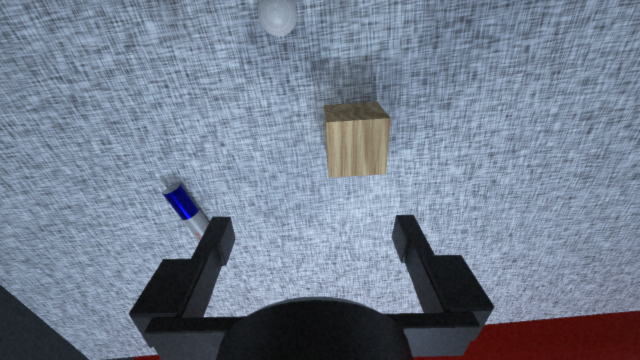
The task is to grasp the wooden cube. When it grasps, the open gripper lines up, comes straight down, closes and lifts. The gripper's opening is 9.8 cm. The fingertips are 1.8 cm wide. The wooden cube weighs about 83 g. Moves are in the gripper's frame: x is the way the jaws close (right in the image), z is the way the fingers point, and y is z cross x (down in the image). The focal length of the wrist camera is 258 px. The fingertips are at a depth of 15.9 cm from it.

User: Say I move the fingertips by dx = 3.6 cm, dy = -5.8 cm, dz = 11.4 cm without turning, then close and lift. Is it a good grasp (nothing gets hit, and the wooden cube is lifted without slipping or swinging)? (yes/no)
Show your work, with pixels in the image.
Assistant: Open fingertips: (298, 88) and (409, 89)
Their height above the table: 1.7 cm
Way in: clear.
Between the pads: nothing. They close 0.6 cm to the side of it.
Answer: no
